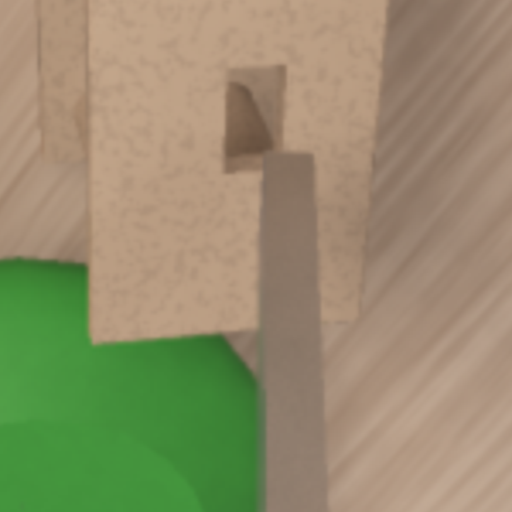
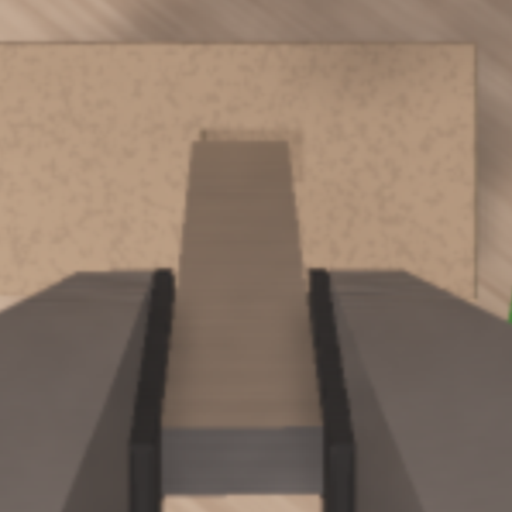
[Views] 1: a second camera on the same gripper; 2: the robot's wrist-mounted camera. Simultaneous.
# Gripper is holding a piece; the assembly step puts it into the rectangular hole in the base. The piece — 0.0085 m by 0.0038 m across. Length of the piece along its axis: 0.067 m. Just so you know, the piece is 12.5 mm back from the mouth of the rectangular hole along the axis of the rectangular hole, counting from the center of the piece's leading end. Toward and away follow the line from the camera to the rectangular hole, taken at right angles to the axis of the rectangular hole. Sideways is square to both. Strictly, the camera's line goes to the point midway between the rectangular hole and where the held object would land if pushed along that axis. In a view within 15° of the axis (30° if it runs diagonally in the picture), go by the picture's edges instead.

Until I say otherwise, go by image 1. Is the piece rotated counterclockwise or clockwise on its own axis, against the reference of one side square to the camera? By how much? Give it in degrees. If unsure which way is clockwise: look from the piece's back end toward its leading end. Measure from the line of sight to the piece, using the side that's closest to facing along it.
clockwise, 5°

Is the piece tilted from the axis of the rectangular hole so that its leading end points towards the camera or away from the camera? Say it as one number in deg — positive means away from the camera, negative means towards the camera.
0

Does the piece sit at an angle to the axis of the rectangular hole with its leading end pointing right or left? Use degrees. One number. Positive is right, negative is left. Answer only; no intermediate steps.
+14

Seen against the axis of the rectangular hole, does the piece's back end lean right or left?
left
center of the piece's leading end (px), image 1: (285, 197)
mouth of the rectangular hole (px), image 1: (254, 120)
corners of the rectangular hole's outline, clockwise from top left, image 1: (226, 68), (287, 64), (281, 170), (223, 174)
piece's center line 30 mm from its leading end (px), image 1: (290, 466)
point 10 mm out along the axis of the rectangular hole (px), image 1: (282, 180)
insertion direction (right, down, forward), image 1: [-0.23, -0.60, 0.76]
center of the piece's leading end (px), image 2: (240, 162)
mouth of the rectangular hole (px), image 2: (252, 155)
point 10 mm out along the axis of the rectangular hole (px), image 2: (241, 157)
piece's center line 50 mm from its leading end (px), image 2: (241, 352)
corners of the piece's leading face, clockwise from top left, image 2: (191, 141), (288, 140), (288, 182), (192, 183)
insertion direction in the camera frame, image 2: [0.11, 0.04, 0.99]
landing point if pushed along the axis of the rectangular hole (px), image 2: (253, 159)
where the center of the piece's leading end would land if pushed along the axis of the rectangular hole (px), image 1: (250, 121)

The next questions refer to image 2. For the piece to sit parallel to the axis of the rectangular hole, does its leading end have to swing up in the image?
no

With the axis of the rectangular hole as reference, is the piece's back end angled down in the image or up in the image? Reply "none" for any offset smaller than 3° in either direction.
down
